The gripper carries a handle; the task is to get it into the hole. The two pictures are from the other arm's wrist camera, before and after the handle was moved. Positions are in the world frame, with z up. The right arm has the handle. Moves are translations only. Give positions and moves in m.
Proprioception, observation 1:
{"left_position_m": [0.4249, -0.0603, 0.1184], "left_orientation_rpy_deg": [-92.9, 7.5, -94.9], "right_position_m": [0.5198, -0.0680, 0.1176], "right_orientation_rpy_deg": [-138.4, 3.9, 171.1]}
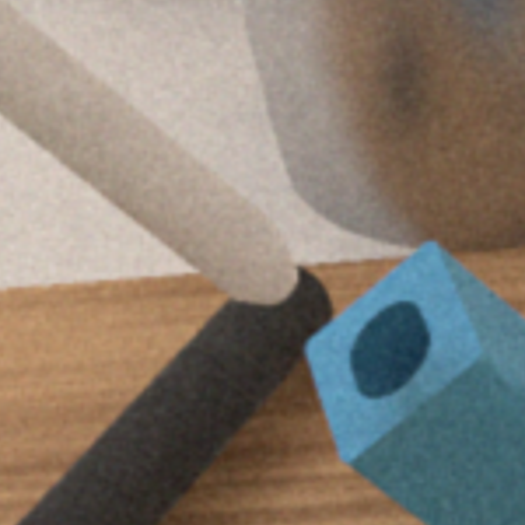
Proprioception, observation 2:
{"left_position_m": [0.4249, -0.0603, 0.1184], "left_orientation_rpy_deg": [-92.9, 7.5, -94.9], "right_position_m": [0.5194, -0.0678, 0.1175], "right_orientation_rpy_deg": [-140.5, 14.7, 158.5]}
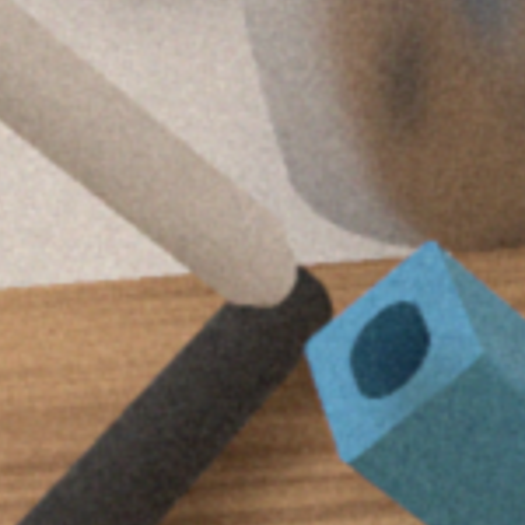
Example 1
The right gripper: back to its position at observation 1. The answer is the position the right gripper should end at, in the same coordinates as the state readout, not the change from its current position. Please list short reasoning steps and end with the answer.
Now at [0.5194, -0.0678, 0.1175]
Move by [0.0004, -0.0002, 0.0001]
x: 0.5194 + 0.0004 = 0.5198
y: -0.0678 - 0.0002 = -0.0680
z: 0.1175 + 0.0001 = 0.1176
Answer: [0.5198, -0.0680, 0.1176]

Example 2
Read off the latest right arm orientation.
[-140.5, 14.7, 158.5]
